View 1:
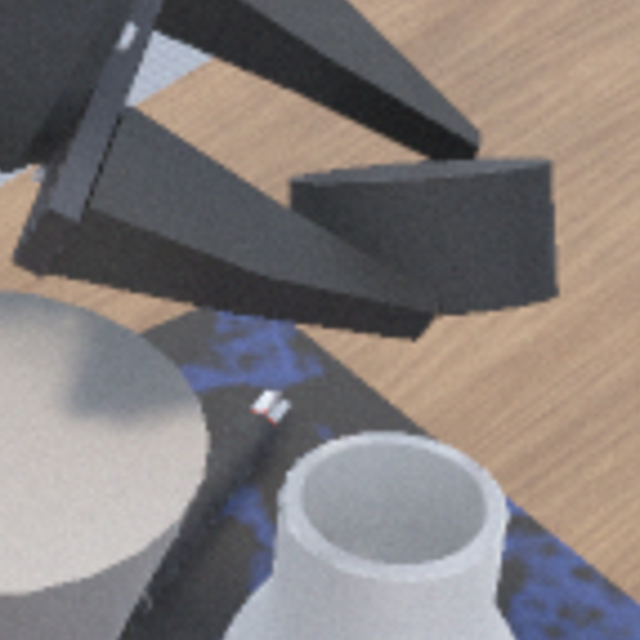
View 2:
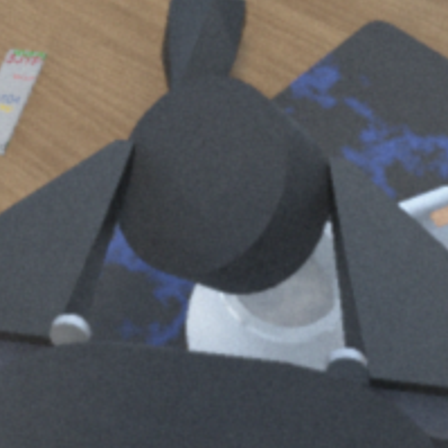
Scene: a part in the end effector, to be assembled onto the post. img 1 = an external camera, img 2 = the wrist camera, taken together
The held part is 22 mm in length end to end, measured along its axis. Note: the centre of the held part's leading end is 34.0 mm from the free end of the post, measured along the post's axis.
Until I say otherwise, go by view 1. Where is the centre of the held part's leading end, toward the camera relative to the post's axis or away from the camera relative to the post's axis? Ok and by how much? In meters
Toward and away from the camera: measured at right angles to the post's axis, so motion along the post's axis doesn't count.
away, 0.0119 m

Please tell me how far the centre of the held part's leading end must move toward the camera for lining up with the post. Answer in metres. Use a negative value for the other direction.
0.0119

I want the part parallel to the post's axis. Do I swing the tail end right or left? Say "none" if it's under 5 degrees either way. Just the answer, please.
right

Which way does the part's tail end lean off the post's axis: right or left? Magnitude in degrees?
left, 10 degrees

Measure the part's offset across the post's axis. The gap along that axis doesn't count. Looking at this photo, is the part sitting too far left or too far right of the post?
It's sitting too far right.

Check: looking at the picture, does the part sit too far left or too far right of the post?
Too far right

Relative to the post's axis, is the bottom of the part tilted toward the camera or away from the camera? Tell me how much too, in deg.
toward, 31 degrees
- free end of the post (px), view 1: (393,502)
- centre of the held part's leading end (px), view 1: (427,303)
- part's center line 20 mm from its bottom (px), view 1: (419,182)
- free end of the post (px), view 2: (284,267)
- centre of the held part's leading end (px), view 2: (244,197)
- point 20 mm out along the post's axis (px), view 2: (291,232)
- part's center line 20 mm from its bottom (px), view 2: (199,171)
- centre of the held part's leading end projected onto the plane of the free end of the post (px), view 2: (240,260)
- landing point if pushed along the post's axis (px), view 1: (407,458)
